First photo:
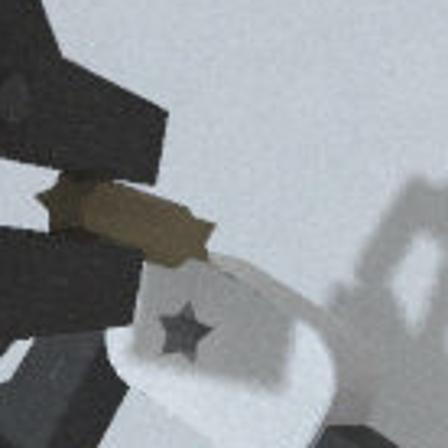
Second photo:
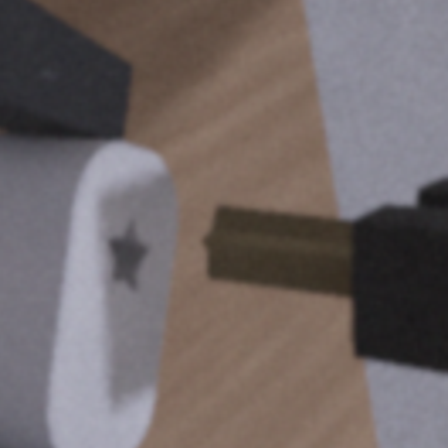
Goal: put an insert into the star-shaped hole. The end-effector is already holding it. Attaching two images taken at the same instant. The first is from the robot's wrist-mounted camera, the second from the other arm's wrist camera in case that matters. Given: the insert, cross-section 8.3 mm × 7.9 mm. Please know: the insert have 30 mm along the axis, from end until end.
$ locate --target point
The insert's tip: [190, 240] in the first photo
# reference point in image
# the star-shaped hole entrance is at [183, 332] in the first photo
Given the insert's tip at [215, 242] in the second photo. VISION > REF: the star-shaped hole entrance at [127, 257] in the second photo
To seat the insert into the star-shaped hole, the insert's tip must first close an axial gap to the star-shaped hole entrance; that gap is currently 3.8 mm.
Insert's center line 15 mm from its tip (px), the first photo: [132, 222]
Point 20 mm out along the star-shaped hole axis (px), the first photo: [100, 326]
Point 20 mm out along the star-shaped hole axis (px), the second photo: [294, 277]
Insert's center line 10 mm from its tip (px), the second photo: [296, 252]
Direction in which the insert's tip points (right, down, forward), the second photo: [-0.90, -0.15, 0.40]
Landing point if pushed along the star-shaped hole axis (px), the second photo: [186, 239]
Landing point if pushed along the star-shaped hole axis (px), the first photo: [205, 243]
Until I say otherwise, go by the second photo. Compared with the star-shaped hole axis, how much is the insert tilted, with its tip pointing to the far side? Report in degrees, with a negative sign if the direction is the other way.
-3
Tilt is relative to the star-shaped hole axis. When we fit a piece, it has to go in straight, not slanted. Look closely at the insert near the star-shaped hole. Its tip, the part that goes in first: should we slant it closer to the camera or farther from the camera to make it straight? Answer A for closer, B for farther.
B
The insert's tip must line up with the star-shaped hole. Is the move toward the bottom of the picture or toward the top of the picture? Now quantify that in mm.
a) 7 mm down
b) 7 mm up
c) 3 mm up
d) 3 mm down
d
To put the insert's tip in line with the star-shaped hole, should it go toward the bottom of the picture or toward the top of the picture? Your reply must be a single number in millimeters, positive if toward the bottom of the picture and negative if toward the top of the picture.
3
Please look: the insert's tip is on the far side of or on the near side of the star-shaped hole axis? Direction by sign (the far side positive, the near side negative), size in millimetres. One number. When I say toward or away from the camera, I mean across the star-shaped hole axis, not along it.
12
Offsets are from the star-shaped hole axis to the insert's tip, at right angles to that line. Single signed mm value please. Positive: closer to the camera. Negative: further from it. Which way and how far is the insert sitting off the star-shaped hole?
-12
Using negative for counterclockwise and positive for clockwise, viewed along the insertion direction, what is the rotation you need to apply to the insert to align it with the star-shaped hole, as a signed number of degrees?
+19°
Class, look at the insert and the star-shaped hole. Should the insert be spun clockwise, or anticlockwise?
clockwise
